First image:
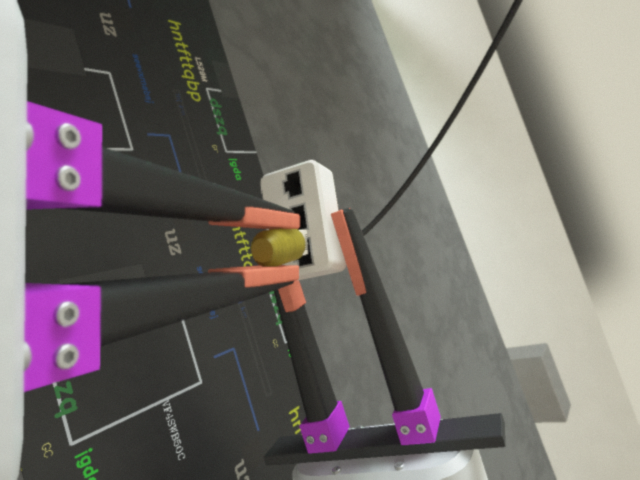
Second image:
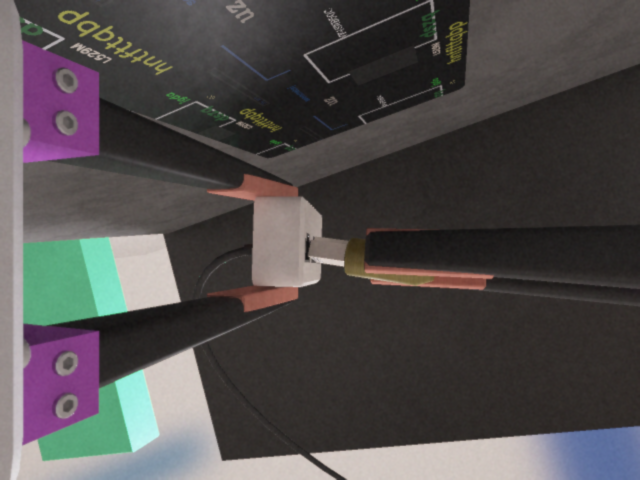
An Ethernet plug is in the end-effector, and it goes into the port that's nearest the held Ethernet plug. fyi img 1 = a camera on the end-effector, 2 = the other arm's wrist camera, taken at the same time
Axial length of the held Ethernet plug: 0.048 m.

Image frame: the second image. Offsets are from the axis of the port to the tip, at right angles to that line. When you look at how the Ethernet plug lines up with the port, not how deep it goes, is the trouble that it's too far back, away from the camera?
Yes
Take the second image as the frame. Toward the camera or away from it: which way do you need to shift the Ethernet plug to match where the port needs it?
Toward
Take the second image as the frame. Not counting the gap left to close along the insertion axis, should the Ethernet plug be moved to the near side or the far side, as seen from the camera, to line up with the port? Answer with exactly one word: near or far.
near
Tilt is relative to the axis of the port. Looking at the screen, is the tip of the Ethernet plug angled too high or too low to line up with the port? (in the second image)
Too high
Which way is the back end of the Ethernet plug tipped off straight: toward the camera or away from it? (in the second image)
The back end is tipped toward the camera.
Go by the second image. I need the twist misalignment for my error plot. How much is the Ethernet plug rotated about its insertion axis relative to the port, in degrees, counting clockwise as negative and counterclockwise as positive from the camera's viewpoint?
-10.6°
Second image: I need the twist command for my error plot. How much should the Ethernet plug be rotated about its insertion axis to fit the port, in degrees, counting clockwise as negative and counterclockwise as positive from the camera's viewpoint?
10.6°
